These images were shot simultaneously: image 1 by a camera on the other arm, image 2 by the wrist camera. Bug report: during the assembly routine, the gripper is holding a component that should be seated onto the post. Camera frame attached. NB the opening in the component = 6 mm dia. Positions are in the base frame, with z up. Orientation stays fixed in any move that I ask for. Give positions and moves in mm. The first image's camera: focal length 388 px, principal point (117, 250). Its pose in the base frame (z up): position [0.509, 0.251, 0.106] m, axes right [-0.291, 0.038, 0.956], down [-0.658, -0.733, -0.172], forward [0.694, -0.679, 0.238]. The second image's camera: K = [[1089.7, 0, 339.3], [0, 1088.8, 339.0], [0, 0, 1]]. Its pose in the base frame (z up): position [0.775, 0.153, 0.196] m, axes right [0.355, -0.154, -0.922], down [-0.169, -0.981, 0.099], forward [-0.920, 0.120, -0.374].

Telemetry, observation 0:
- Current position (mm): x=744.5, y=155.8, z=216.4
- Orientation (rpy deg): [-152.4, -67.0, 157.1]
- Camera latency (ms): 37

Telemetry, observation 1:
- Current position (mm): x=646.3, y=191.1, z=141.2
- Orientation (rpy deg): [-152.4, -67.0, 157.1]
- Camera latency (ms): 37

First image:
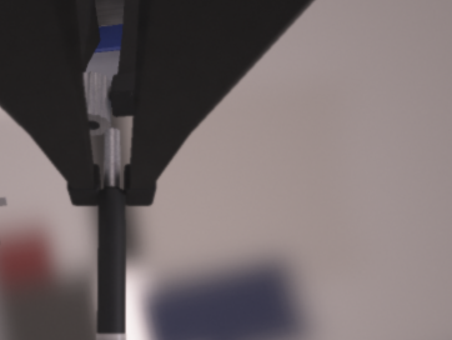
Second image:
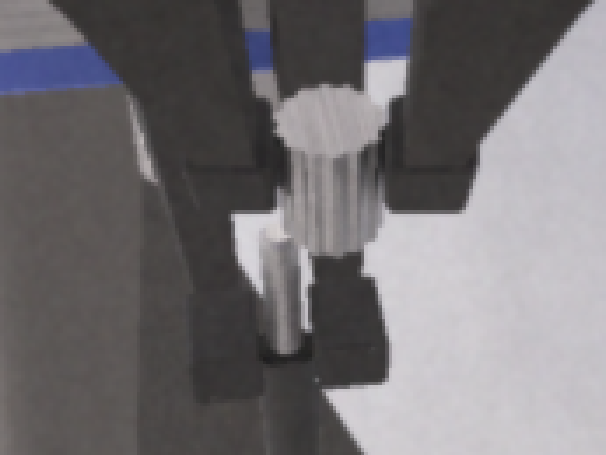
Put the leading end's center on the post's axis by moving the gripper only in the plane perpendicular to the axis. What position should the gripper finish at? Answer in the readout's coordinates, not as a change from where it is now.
x=642.9, y=193.1, z=147.9
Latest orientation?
[-152.4, -67.0, 157.1]
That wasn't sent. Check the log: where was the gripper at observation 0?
x=744.5, y=155.8, z=216.4
